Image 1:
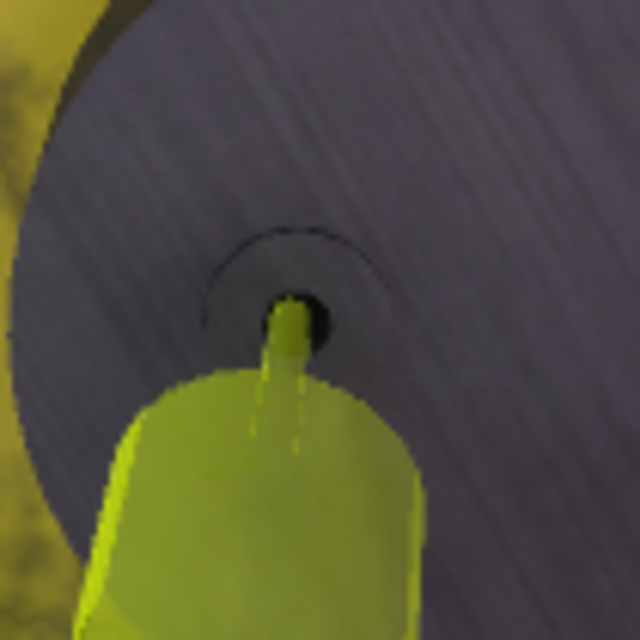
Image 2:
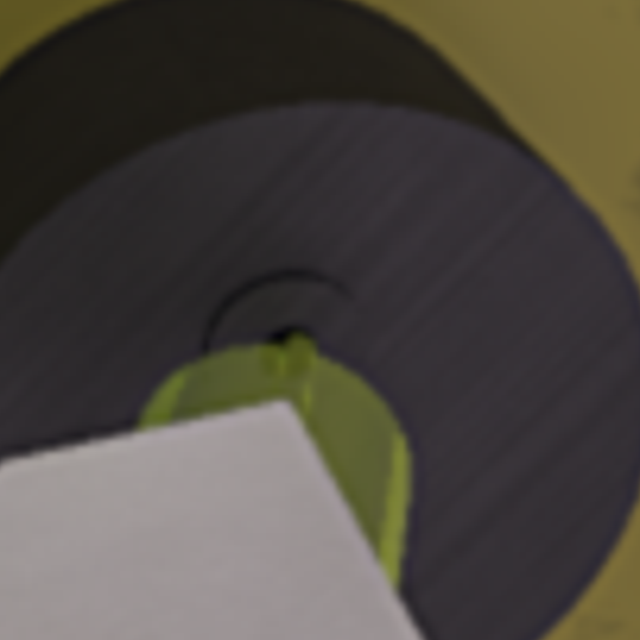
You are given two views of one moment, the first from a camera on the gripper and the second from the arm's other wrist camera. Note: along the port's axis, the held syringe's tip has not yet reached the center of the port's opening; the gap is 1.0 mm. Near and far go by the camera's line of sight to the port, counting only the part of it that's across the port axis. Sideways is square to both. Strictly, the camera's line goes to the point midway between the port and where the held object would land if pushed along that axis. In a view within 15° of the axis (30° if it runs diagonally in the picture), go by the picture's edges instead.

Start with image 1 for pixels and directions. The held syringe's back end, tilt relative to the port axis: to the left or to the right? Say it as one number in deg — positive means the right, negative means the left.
-11
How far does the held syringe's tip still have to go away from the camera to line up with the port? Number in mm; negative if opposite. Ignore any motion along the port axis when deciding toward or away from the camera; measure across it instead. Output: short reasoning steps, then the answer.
Image 1: tip at (291, 315), port at (297, 324)
Image 2: tip at (301, 350), port at (289, 354)
Let g be the gap along the axis, d the offset away from image 1's camera, and s the offset to the right in image 1
s ≈ -0.3 mm
In image 1 it looks -0.8 mm out along the axis: 0.26 g + 0.96 d = -0.8
In image 2 it looks 0.2 mm out along the axis: 0.5 g + 0.02 d + 0.87 s = 0.2
Solving: g = 1.0 mm, d = -1.1 mm
Answer: 1.1
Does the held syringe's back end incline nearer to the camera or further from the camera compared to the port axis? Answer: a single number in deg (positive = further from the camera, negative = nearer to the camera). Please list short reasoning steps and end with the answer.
Tip at (291, 315)
30 mm back along its center line: (256, 568)
If it were straight, that would be at (315, 436)
The difference has a component of 126.0 px further from the camera
At about 14.88 px/mm, that's 126.0 / 14.88 = 8.5 mm
Its back end leans asin(8.5 / 30) = 16° that way, so its tip points nearer to the camera
Answer: 16
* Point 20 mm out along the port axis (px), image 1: (313, 401)
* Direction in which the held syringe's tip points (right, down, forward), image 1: [0.12, -0.50, 0.86]
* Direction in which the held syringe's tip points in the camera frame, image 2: [0.15, -0.31, 0.94]
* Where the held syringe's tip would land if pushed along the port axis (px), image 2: (298, 345)
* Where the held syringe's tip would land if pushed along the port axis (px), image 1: (290, 312)
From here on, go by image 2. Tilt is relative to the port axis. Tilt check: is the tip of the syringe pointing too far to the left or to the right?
right
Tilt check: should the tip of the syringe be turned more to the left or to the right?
left
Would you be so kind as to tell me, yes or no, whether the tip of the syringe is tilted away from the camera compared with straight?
Yes
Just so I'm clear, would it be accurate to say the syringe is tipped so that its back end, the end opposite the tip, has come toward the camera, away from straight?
Yes
